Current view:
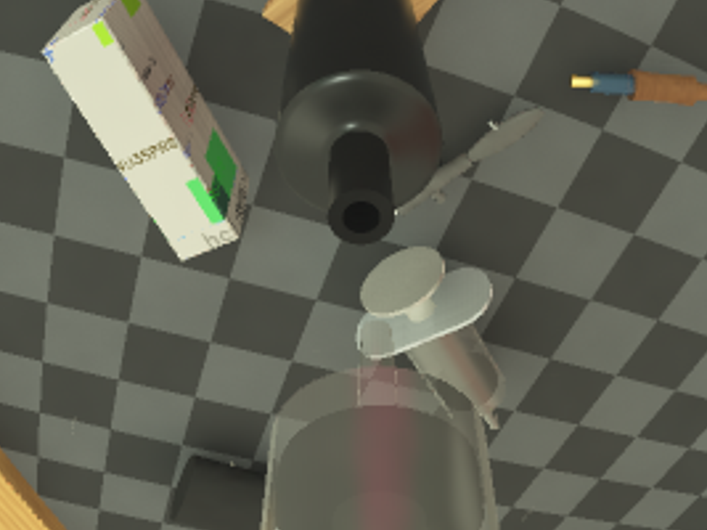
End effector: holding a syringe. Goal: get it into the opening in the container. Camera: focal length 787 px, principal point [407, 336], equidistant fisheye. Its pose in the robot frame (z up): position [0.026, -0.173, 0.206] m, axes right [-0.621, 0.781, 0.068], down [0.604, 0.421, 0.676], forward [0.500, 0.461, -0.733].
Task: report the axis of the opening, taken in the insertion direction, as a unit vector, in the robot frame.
[0.00, 0.00, -1.00]
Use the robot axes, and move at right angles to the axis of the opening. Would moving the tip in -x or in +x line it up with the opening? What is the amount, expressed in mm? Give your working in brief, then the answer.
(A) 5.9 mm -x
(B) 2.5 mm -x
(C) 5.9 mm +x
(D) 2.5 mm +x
Move right ≈ -1.3 mm, along [-0.63, 0.78, 0.00]
Move away from the camera ≈ -4.2 mm, along [0.78, 0.63, 0.00]
x: -1.3 × -0.63 + -4.2 × 0.78 = -2.5 mm
Final answer: B
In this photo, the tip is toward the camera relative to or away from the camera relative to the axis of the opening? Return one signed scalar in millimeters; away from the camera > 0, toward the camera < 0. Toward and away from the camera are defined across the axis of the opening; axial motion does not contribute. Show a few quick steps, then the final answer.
Tip at [376, 332], opening at [361, 217]
Gap along the axis ≈ 20.6 mm
Pushed straight in, it lands at [371, 239]
Its miss has a component of 22.9 px away from the camera
Scale that way ≈ 5.51 px/mm
Offset = 22.9 / 5.51 = 4.2 mm
Final answer: +4.2
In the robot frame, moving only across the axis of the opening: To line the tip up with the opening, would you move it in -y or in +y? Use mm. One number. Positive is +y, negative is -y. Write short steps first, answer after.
Move right ≈ -1.3 mm, along [-0.63, 0.78, 0.00]
Move away from the camera ≈ -4.2 mm, along [0.78, 0.63, 0.00]
y: -1.3 × 0.78 + -4.2 × 0.63 = -3.7 mm
Final answer: -3.7
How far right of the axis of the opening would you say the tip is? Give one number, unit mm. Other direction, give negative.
+1.3
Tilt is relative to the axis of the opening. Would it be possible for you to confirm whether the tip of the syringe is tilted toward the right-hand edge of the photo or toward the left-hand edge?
It is tilted toward the right-hand edge.
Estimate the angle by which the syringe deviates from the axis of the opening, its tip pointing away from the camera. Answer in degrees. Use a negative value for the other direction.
+3
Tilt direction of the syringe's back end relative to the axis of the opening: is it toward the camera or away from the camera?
Toward
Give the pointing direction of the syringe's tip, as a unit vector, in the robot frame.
[0.03, 0.06, -1.00]
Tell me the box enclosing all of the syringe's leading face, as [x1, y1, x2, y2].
[361, 320, 391, 343]
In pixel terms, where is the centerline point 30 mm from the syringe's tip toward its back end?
[379, 516]
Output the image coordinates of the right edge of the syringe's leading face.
[391, 331]
